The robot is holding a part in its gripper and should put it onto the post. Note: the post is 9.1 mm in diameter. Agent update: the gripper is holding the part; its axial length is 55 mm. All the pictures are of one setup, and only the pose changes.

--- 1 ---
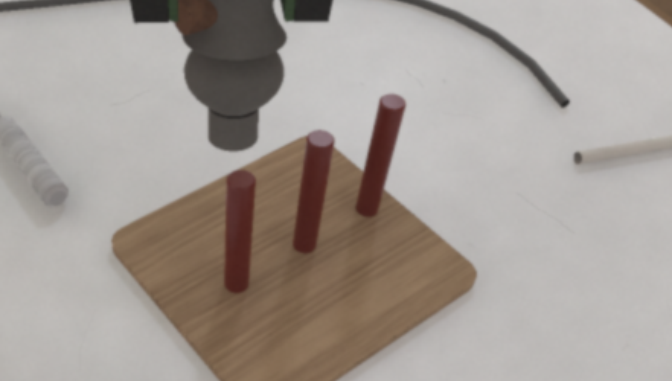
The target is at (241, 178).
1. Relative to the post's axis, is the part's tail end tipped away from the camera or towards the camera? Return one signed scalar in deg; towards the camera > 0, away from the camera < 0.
-8.9
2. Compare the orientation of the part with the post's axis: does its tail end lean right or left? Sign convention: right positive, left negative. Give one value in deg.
-0.7
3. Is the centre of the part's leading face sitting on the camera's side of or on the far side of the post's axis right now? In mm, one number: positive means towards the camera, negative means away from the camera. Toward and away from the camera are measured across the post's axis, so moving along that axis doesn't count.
12.8
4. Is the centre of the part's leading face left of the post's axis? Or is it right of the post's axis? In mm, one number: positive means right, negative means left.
-2.7
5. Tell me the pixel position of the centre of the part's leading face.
(232, 138)
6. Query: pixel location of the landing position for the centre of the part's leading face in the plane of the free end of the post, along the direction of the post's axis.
(230, 209)

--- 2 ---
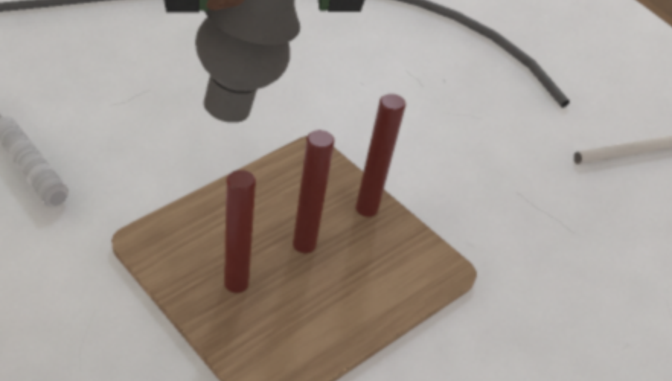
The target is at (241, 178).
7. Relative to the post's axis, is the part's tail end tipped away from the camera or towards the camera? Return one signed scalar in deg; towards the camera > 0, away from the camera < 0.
-3.1
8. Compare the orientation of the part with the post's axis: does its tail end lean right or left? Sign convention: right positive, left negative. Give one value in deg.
12.0
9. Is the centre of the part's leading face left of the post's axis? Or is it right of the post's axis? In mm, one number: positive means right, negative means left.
-4.8
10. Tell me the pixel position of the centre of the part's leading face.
(226, 108)
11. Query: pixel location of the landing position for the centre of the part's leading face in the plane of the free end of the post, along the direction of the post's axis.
(225, 178)

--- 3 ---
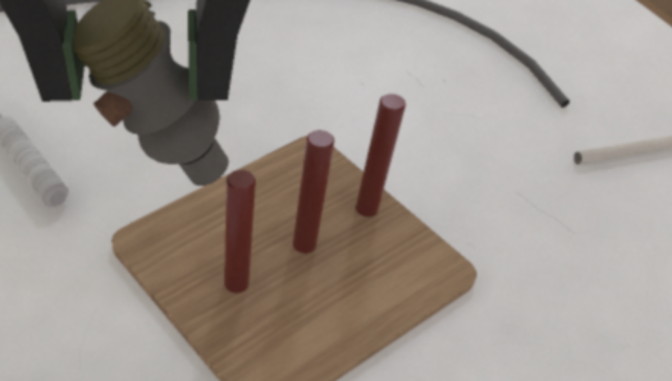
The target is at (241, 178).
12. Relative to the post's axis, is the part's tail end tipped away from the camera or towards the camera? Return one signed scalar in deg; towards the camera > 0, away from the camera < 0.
-0.5
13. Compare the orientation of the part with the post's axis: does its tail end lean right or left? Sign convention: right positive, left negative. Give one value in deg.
-27.8
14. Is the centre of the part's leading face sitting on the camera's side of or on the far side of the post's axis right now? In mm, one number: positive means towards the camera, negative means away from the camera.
0.7
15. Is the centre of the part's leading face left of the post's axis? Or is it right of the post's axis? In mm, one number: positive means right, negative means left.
-9.5
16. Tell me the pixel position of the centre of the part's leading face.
(209, 169)
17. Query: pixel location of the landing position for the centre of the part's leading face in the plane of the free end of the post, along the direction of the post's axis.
(209, 179)

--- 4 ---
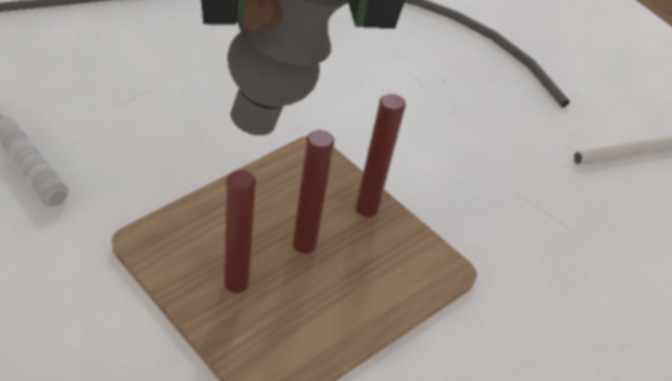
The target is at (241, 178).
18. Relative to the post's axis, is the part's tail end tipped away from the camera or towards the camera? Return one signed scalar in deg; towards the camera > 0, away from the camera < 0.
-1.5
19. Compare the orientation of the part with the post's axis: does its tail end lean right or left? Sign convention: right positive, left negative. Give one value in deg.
14.3
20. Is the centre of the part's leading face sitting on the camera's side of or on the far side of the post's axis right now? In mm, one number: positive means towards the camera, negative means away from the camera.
-0.3
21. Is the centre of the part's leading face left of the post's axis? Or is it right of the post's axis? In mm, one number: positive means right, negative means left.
2.5
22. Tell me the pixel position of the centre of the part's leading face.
(252, 120)
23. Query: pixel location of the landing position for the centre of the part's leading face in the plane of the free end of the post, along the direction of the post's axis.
(249, 178)
